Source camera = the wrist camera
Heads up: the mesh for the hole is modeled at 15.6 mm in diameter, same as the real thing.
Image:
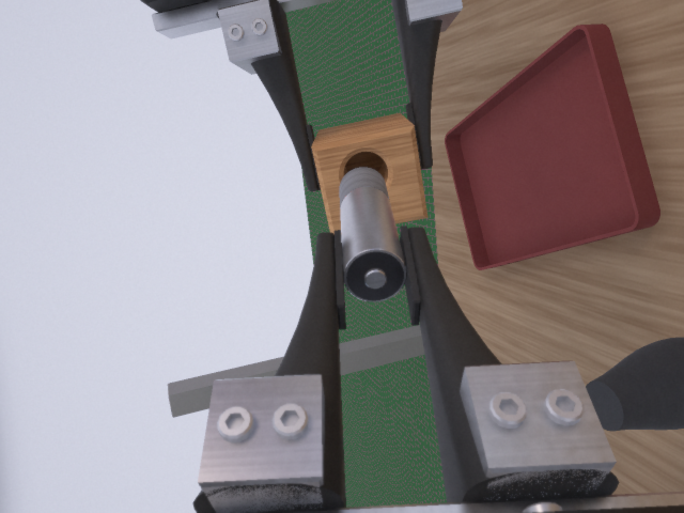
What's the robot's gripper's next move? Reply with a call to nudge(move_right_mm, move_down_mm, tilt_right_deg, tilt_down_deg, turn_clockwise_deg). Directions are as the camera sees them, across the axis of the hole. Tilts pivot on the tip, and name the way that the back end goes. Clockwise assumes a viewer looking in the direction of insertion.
nudge(1.7, 0.1, -2, -11, 0)
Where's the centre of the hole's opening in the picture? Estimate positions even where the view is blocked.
(365, 174)
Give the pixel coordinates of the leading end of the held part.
(362, 188)
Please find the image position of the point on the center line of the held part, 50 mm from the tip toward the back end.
(375, 277)
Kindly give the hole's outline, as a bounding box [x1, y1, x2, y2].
[343, 152, 388, 196]
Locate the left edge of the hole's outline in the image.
(343, 174)
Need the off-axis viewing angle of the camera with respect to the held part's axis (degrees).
23 degrees
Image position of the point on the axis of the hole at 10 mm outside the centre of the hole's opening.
(366, 180)
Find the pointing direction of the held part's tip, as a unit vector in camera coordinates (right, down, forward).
[-0.01, -0.52, 0.86]
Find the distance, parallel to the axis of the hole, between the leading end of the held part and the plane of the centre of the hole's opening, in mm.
Can't tell exactly from nearly end-on: roughly 10 to 29 mm. A look from the side would help.
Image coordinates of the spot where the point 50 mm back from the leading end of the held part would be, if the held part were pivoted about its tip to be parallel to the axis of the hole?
(368, 239)
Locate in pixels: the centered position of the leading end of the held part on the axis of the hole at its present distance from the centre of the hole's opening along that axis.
(368, 189)
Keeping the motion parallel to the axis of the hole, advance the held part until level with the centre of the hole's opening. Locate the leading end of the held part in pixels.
(360, 174)
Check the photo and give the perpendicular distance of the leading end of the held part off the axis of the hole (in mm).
2 mm
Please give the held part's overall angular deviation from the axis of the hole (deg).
11 degrees
